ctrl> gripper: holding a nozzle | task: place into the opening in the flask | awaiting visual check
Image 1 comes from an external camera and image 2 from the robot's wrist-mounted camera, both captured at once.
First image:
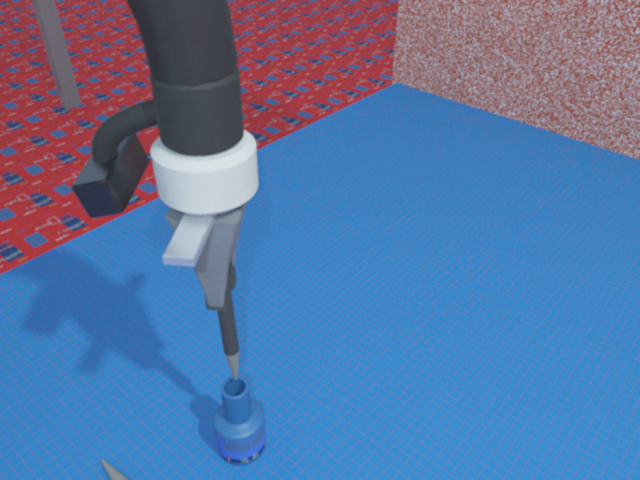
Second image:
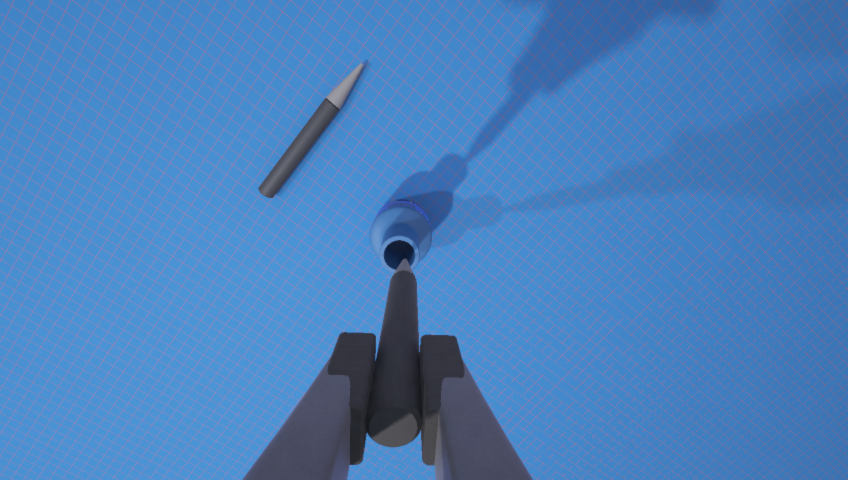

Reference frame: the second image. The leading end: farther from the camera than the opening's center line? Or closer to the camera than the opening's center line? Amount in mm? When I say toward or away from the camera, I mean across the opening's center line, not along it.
farther, 1 mm

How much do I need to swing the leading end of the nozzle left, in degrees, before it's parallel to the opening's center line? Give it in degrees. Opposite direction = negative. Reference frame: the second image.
1

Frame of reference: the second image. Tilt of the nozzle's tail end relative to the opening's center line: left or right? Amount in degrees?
left, 1 deg

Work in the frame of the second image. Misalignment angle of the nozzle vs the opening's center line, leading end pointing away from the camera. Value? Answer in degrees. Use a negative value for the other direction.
1
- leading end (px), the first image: [235, 378]
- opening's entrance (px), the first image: [234, 387]
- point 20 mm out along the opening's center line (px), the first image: [232, 370]
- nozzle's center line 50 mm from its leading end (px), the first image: [229, 334]
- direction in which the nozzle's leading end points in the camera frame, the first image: [0.00, 0.79, 0.61]
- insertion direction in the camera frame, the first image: [-0.02, 0.80, 0.60]
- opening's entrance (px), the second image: [399, 255]
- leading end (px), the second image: [404, 260]
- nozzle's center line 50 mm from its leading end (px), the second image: [402, 300]
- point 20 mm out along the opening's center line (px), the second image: [398, 267]
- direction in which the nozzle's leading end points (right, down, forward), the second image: [-0.03, -0.23, 0.97]
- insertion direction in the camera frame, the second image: [-0.05, -0.25, 0.97]
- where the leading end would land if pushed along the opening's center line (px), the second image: [405, 257]
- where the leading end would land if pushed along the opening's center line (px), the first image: [236, 383]
